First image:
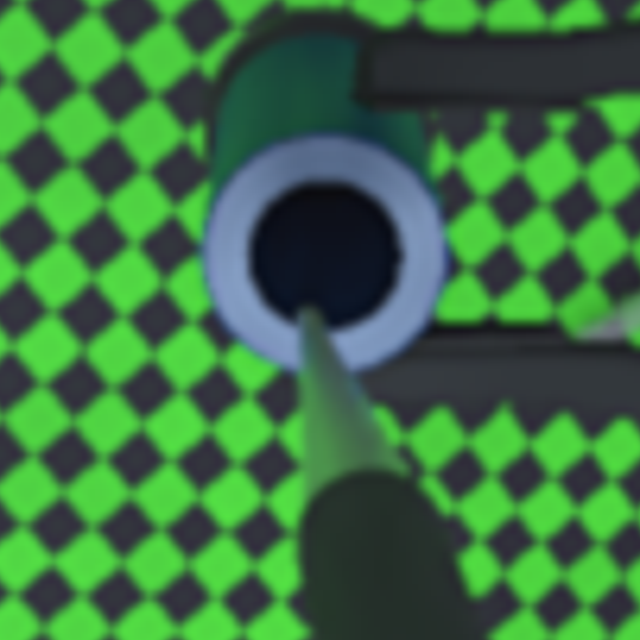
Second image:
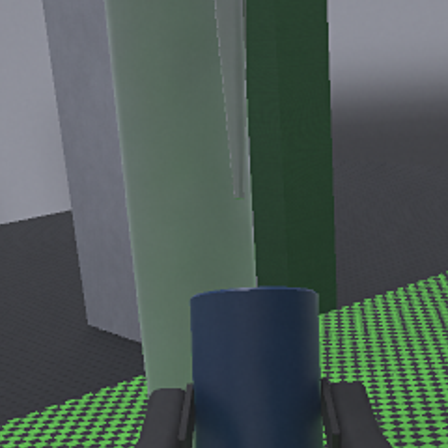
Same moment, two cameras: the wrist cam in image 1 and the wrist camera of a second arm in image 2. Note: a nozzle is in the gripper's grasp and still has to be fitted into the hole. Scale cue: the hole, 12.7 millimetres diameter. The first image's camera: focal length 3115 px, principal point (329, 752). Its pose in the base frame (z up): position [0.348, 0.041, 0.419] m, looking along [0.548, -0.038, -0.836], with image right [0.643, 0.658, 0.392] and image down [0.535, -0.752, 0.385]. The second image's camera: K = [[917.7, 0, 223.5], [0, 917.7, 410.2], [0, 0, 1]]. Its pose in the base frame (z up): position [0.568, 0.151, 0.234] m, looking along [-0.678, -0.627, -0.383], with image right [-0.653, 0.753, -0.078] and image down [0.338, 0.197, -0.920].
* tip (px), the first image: (309, 318)
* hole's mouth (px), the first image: (324, 256)
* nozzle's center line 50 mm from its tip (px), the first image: (362, 512)
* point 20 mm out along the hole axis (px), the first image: (327, 312)
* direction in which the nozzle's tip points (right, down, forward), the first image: [-0.07, -0.37, 0.93]
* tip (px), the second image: (239, 198)
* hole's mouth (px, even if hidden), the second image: (253, 295)
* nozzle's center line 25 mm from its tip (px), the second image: (232, 34)
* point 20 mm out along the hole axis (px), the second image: (248, 166)
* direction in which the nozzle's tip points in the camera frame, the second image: [0.05, 1.00, 0.06]
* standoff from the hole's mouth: 15.3 mm
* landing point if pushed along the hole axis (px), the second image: (242, 296)
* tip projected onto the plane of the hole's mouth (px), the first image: (308, 275)

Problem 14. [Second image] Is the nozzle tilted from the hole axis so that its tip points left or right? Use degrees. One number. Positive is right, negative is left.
0.4

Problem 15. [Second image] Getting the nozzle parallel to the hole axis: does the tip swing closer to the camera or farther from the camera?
closer

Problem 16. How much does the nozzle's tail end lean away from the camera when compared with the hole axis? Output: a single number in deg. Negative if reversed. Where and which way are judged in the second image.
-3.4

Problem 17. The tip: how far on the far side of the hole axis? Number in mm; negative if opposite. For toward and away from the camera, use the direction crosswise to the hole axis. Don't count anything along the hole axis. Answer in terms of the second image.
1.2

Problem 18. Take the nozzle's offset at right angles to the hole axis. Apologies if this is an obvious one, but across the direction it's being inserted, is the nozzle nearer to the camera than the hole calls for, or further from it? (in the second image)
further
